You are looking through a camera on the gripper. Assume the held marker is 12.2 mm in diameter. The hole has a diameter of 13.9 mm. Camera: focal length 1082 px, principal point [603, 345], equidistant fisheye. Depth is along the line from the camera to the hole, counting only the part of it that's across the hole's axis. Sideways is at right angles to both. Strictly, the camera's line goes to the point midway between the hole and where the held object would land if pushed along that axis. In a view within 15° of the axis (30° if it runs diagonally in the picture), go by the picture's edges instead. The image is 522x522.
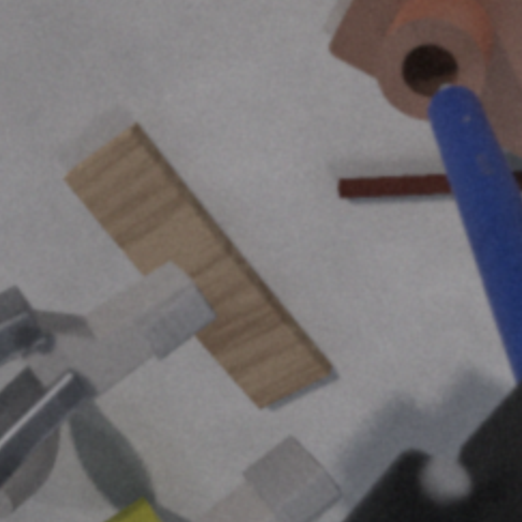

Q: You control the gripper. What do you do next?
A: Tilt the held marker's tail end 14° left and 6° away from the camera, pivoting on its leading end. Shift the held marker 4 mm left and 1 mm towards the camera. Then guide it straight in.

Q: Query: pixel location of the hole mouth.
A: [429, 70]

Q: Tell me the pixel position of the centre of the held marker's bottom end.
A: [444, 84]

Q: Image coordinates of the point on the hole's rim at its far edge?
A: [420, 95]

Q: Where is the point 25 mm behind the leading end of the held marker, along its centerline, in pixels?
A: [459, 123]

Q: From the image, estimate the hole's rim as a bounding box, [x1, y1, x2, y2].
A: [401, 44, 458, 97]

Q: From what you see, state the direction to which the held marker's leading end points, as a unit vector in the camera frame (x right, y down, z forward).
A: [-0.26, -0.56, 0.79]

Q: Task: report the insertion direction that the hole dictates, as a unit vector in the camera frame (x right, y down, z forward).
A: [0.00, -0.59, 0.81]

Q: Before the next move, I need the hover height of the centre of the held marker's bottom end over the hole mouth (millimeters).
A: 2

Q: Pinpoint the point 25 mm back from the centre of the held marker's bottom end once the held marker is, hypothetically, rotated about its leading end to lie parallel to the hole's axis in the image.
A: [429, 127]

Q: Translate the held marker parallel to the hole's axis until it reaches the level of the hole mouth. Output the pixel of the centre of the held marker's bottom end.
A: [445, 81]
